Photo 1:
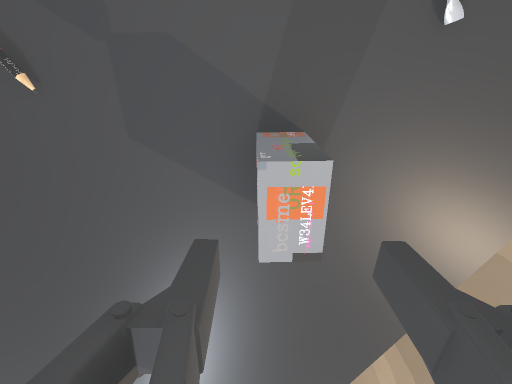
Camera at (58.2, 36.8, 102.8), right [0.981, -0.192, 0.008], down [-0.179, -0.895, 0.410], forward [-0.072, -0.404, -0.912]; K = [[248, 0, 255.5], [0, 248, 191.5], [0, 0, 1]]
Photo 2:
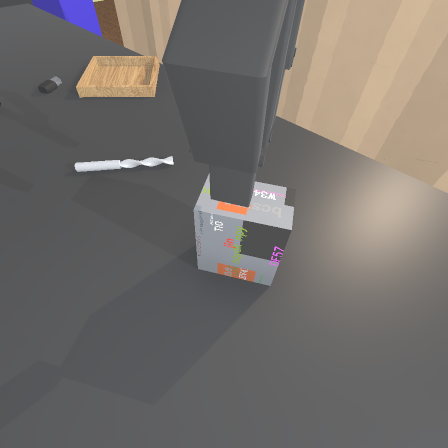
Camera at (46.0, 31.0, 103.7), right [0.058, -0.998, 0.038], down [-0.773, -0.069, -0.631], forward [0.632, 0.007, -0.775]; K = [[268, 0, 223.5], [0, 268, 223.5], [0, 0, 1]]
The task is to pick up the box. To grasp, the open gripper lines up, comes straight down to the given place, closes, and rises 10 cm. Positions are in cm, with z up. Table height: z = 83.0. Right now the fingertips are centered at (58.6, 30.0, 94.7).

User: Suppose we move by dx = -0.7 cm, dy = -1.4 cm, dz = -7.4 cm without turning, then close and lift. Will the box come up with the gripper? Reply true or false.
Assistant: true

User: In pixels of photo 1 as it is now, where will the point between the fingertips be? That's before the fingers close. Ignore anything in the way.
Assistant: (273, 207)

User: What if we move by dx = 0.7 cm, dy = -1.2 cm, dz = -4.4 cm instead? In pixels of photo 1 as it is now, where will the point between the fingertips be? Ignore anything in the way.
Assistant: (300, 223)

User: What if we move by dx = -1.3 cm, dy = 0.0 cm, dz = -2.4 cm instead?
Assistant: (264, 231)

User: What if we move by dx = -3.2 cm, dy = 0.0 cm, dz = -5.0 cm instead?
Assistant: (231, 213)

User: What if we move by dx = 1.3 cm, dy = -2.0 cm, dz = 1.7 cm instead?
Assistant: (346, 326)
